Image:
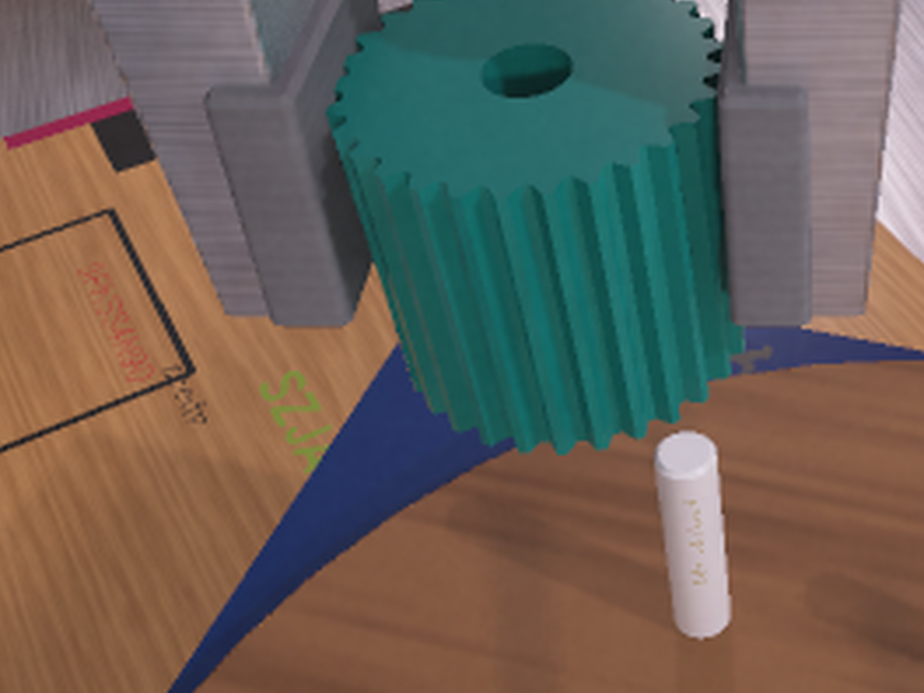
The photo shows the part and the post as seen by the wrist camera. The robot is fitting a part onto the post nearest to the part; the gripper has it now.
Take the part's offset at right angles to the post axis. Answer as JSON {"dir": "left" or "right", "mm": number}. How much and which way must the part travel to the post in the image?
{"dir": "right", "mm": 7}

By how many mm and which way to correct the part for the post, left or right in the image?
7 mm right

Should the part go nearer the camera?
No

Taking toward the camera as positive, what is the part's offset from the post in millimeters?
5 mm

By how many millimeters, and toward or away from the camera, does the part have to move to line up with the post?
5 mm away from the camera.

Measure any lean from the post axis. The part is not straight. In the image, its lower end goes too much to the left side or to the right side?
right
